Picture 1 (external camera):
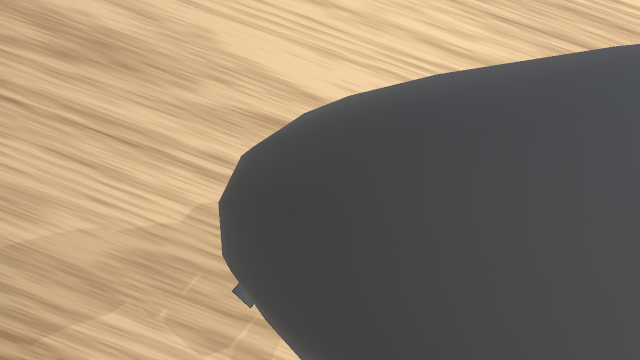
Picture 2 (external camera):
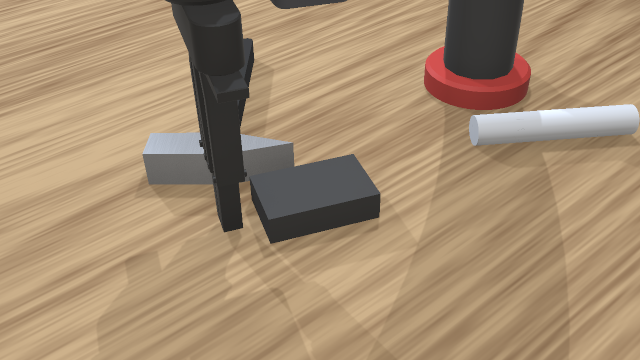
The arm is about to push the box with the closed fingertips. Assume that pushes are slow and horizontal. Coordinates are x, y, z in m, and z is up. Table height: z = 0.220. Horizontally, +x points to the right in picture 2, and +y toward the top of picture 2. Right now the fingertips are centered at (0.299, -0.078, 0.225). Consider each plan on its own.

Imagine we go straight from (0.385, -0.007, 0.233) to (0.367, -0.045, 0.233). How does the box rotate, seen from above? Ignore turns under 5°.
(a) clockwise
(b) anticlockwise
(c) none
a

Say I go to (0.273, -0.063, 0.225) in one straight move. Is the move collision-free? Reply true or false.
true

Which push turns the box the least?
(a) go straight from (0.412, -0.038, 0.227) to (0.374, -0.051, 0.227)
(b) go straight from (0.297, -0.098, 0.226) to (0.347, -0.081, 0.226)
(a)
